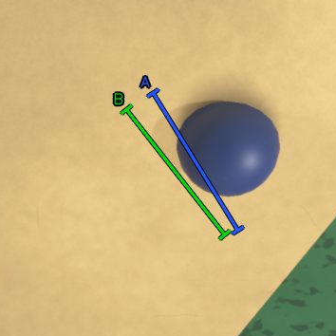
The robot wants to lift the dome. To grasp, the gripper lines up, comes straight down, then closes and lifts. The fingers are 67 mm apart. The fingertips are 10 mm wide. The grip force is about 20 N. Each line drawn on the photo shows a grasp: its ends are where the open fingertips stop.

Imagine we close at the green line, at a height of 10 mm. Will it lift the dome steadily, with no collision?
No
